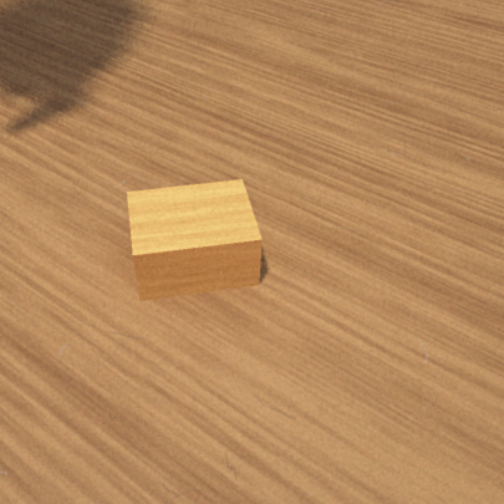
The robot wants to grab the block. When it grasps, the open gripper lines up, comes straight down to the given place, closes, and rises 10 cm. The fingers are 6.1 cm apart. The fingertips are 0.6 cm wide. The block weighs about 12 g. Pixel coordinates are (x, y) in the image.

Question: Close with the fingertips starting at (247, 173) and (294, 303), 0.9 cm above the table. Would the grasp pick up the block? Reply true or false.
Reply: false
